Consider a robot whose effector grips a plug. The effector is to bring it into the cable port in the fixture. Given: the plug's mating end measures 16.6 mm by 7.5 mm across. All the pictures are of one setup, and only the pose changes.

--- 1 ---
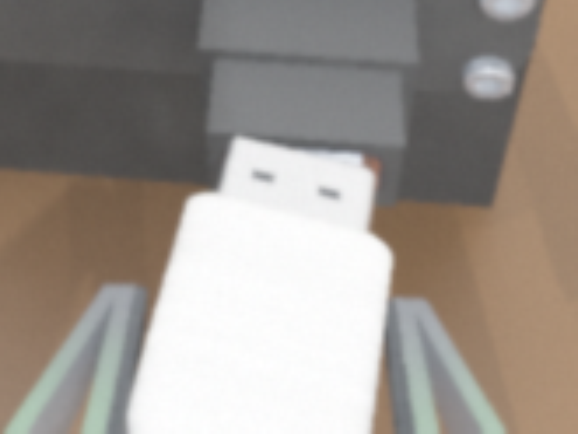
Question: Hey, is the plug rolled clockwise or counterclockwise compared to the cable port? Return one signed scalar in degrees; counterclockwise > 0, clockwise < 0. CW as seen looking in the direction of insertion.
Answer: 0

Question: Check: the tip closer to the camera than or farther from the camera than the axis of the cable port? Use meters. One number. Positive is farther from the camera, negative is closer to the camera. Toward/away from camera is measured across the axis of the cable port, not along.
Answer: -0.0028

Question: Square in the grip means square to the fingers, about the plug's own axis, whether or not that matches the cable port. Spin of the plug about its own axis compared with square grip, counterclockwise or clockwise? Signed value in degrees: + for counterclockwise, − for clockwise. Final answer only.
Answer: 0

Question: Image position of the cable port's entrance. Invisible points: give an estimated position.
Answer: (303, 170)

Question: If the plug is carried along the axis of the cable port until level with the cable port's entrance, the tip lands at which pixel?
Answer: (302, 157)

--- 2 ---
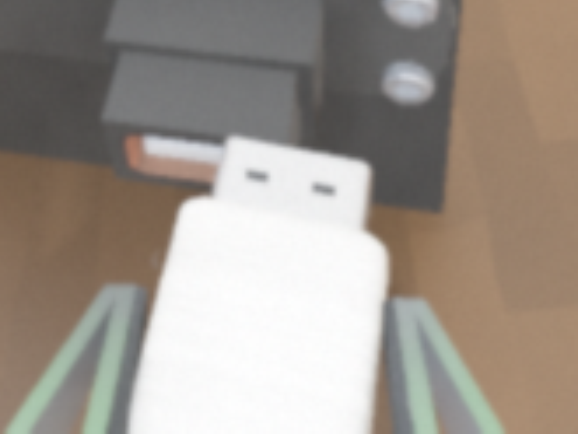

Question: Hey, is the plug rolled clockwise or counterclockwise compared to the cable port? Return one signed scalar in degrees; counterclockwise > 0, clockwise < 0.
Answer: 1

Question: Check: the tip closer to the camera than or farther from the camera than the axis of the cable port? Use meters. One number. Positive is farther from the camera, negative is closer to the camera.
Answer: -0.0084

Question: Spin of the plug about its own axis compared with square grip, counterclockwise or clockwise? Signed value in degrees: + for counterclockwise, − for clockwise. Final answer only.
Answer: 4

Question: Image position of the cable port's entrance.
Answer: (197, 162)

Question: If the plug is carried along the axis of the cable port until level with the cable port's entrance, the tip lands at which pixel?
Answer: (300, 145)

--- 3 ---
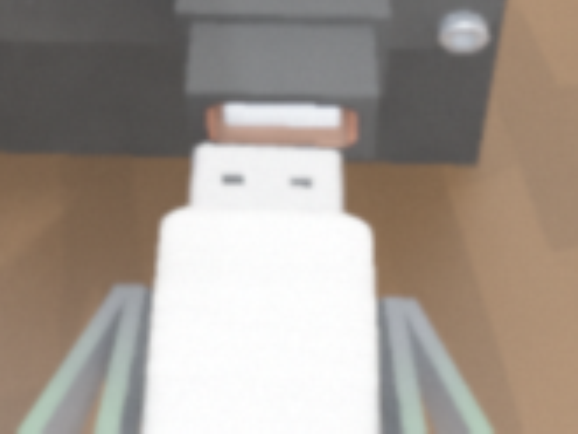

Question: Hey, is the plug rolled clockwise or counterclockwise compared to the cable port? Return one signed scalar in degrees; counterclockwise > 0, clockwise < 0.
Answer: -2

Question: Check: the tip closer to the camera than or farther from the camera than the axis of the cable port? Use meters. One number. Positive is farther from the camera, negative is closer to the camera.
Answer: -0.0017

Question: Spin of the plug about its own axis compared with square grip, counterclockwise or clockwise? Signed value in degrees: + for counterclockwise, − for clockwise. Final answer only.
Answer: 0

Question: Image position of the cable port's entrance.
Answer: (281, 126)

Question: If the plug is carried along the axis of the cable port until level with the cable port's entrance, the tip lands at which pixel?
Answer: (268, 117)

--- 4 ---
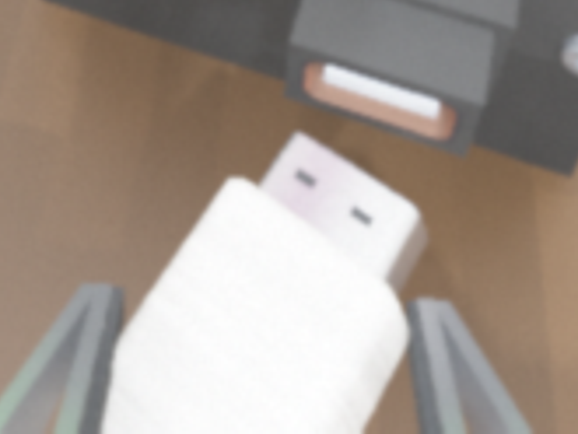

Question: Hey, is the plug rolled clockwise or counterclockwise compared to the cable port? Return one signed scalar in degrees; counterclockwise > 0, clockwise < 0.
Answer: 18

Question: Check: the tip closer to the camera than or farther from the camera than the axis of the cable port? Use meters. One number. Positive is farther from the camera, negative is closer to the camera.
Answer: 0.0002

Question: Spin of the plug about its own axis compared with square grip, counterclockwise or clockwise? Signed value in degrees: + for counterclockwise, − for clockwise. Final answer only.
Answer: 19

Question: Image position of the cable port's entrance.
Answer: (378, 101)

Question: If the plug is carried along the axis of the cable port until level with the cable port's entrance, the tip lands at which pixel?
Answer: (378, 101)

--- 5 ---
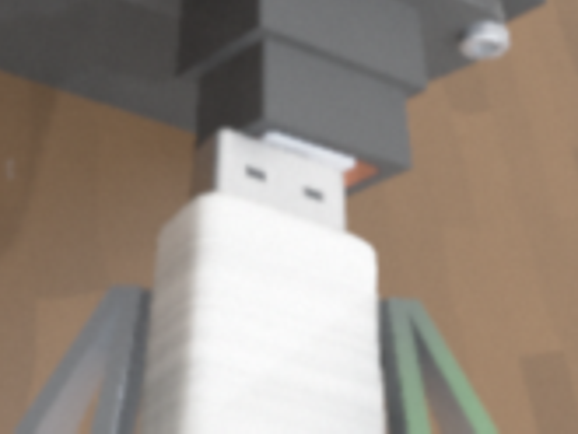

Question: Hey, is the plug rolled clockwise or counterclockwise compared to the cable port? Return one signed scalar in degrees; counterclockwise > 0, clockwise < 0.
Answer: 7

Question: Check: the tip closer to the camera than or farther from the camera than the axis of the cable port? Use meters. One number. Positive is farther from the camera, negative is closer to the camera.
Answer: -0.0036

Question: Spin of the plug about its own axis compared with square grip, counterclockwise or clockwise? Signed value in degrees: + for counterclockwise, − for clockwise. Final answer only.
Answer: -30

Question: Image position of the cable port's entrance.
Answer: (304, 161)

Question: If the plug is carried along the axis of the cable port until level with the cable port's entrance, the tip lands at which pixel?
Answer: (268, 149)

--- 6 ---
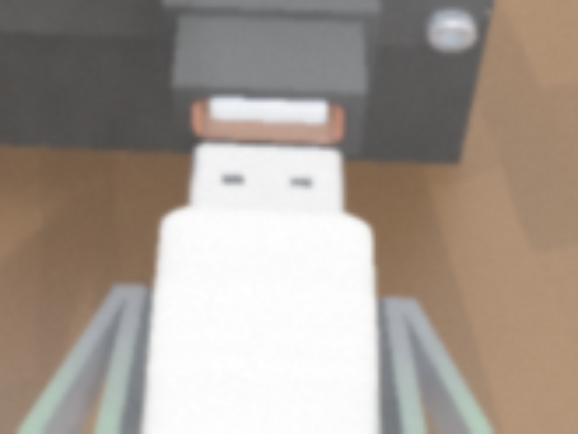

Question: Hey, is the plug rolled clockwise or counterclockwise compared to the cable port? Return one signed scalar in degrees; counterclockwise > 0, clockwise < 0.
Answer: 0

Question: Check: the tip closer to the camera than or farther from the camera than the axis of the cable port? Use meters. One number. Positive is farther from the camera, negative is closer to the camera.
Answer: 0.0000

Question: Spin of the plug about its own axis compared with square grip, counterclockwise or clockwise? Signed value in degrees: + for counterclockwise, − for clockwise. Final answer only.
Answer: 0

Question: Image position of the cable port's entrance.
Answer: (268, 121)

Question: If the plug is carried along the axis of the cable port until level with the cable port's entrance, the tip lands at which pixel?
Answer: (268, 121)

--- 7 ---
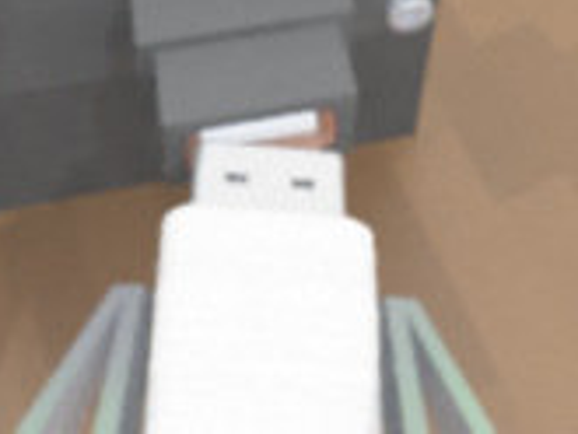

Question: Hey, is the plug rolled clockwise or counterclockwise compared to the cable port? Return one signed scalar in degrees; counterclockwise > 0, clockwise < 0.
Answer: -5

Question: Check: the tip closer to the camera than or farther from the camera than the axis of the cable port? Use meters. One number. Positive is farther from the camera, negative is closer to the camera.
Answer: 0.0003

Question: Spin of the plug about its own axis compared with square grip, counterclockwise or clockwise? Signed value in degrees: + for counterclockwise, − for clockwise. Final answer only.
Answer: -5

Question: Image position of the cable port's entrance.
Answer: (260, 140)

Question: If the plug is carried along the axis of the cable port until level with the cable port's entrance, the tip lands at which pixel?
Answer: (262, 142)
